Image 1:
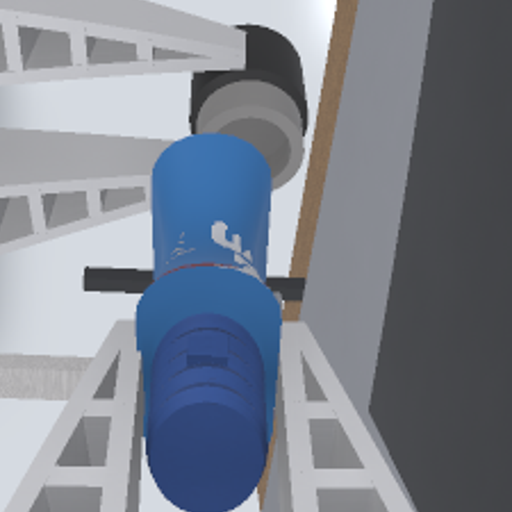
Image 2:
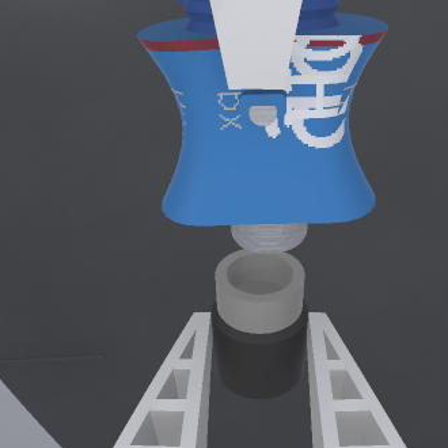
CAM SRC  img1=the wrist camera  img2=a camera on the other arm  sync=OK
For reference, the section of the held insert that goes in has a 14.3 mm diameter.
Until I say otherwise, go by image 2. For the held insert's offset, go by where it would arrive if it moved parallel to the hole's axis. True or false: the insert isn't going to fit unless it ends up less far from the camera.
False

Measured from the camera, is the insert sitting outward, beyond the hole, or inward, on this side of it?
Inward

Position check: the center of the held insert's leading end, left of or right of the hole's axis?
Right

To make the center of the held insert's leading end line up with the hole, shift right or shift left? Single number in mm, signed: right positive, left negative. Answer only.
-1.8

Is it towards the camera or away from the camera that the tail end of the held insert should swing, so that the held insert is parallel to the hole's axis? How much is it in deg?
0 degrees
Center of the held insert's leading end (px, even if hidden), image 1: (211, 210)
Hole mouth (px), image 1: (250, 152)
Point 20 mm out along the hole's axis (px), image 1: (252, 220)
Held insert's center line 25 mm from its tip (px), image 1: (209, 308)
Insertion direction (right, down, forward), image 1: [-0.04, -0.73, 0.68]
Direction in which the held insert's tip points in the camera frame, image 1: [-0.04, -0.70, 0.71]
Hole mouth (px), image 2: (259, 272)
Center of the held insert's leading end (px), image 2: (269, 232)
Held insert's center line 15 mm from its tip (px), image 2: (266, 162)
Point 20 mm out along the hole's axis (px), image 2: (260, 192)
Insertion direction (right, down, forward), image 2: [-0.04, 0.73, 0.68]
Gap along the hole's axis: 15.0 mm
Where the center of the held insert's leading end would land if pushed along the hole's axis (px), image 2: (268, 293)
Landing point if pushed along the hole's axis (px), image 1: (212, 159)
